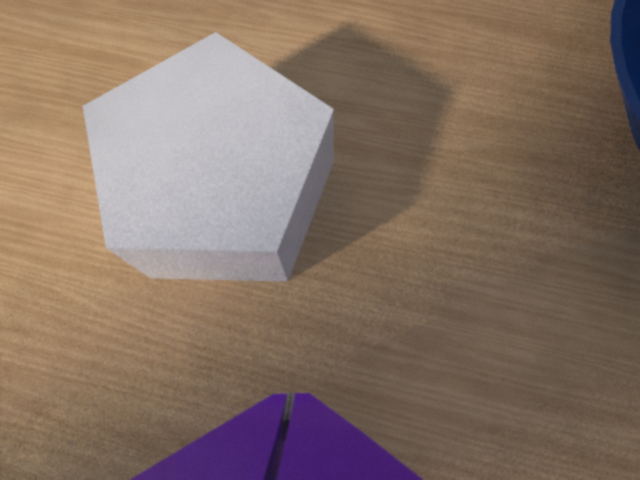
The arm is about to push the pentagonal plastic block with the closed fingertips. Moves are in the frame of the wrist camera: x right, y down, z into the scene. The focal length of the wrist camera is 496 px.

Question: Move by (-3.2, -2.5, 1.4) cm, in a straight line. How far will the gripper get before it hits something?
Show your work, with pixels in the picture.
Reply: Path of the gripper's tip: (291, 402) to (198, 311)
Height above the table: 1.9 cm to 1.4 cm
Nothing is in the way.
Answer: All the way

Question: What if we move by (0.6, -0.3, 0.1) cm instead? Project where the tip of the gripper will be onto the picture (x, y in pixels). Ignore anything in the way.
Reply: (312, 392)

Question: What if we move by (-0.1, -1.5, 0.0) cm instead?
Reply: (289, 353)
